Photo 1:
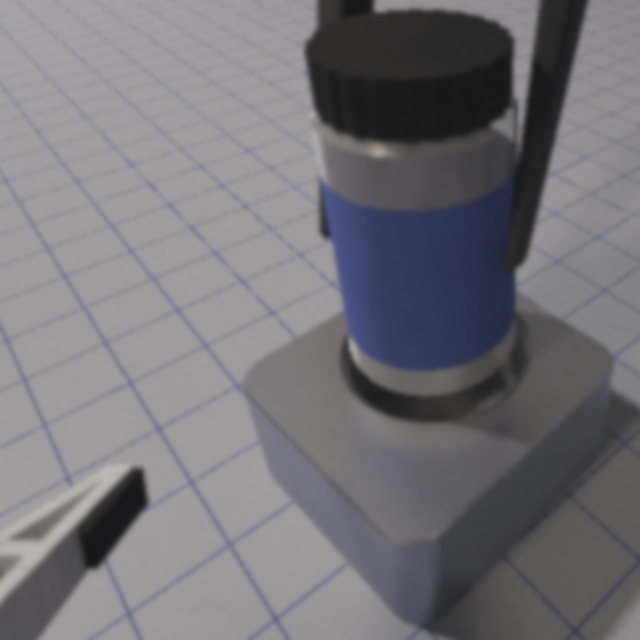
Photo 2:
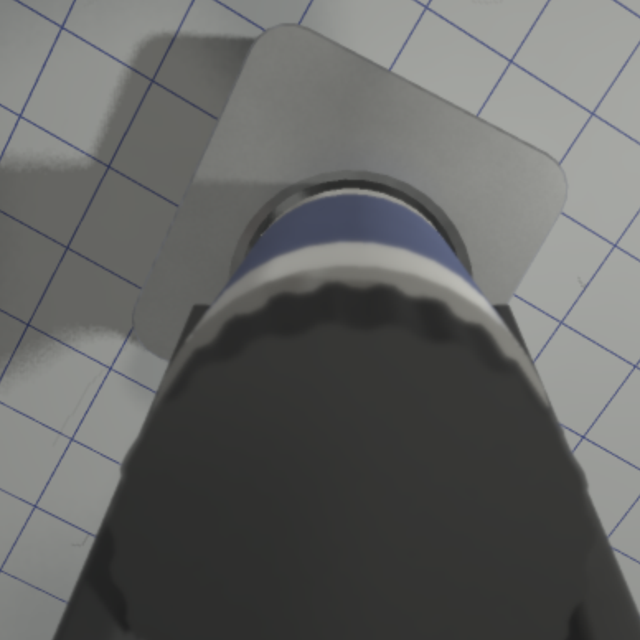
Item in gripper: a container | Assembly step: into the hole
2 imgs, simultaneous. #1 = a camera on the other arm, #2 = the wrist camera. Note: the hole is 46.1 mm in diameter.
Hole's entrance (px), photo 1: (437, 346)
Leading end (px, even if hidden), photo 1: (434, 337)
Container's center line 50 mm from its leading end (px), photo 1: (420, 166)
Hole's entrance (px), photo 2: (350, 293)
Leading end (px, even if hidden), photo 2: (351, 292)
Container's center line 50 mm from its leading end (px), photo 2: (351, 404)
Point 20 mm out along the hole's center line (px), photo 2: (350, 324)
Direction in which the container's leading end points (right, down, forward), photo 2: [0.00, -0.22, 0.98]
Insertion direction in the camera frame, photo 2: [0.00, -0.22, 0.98]
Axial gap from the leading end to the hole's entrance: 4 mm
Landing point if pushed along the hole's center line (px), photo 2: (351, 286)
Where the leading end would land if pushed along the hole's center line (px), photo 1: (434, 349)
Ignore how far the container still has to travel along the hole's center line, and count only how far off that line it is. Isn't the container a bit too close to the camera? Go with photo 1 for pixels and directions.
Yes
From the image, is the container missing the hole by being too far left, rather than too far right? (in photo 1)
Yes
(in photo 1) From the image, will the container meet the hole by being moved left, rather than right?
No
